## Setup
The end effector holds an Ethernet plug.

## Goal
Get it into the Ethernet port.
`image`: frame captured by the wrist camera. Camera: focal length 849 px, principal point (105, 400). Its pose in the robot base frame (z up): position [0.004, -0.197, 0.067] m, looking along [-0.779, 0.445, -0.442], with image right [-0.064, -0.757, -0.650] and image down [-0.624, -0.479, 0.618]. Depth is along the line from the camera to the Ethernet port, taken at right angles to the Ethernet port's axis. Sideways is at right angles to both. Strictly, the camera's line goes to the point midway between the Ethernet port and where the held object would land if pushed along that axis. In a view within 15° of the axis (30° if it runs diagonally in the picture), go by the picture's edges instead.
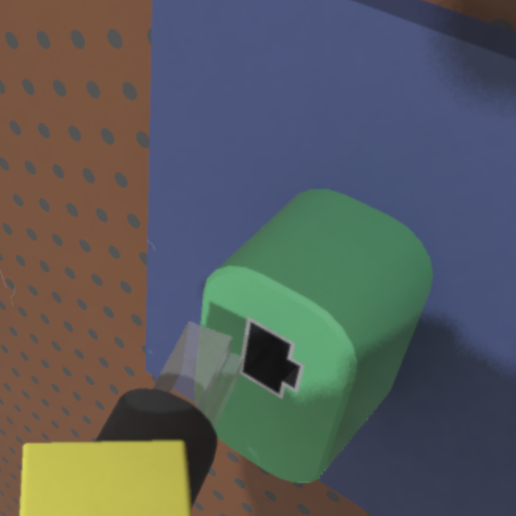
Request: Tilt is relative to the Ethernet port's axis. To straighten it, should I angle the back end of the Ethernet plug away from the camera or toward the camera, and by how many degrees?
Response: Away from the camera, 6 degrees
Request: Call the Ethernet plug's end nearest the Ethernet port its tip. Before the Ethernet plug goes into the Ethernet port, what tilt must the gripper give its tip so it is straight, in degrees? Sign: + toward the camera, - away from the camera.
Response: +6°
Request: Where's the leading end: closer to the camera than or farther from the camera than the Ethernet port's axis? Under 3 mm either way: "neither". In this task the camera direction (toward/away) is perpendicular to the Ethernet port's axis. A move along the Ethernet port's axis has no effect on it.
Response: neither
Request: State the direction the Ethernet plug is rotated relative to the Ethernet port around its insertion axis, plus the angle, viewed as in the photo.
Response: clockwise, 3°
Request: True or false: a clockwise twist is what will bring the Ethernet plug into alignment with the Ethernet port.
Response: False
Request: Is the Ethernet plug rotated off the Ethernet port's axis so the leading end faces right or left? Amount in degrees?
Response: 14° left
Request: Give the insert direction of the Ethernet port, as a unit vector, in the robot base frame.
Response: [0.00, 0.00, -1.00]
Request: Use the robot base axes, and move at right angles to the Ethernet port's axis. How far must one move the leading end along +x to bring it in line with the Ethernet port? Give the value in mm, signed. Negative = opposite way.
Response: -4
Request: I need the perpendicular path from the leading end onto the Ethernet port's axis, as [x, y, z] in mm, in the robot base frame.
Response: [-4.5, -5.5, 0.0]
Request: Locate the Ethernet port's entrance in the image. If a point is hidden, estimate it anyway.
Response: (265, 358)
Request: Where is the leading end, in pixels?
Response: (206, 353)
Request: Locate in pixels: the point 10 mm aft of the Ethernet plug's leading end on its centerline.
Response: (180, 403)
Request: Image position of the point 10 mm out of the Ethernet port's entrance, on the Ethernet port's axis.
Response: (227, 399)
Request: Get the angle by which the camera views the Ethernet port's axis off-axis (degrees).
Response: 54
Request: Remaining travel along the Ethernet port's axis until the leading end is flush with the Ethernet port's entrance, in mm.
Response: 8 mm
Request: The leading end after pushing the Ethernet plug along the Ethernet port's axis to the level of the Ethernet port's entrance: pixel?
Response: (237, 322)
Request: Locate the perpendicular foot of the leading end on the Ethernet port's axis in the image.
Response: (235, 390)
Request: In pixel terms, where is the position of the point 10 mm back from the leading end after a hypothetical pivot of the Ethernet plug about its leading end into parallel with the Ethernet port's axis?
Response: (164, 395)
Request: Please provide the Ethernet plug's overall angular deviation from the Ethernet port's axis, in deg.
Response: 15
